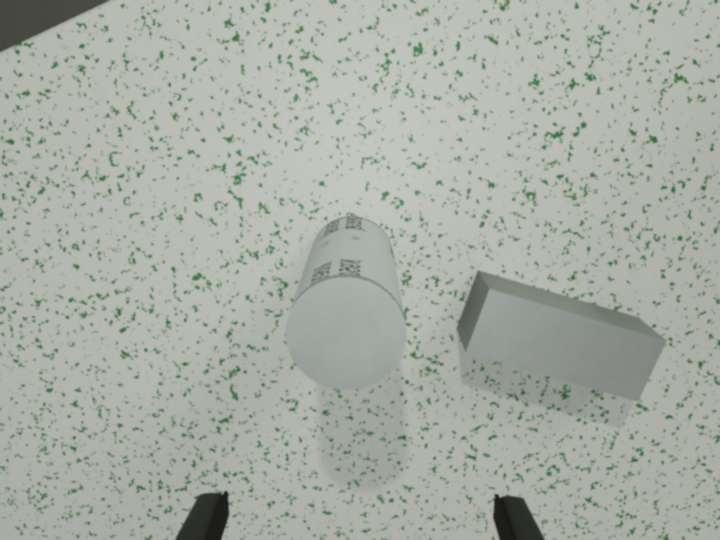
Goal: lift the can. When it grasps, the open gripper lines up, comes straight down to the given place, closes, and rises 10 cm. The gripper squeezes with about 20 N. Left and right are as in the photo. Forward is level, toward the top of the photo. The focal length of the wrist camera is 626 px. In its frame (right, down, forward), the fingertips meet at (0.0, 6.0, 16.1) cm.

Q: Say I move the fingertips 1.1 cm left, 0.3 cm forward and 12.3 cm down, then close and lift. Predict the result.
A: It's held firmly, and lifts cleanly.

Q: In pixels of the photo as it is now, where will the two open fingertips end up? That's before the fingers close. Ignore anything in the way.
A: (262, 321) and (415, 323)

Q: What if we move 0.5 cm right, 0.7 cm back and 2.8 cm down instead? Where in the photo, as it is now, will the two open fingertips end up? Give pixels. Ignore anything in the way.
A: (265, 462) and (489, 465)

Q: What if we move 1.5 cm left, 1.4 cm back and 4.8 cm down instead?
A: (215, 446) and (417, 449)
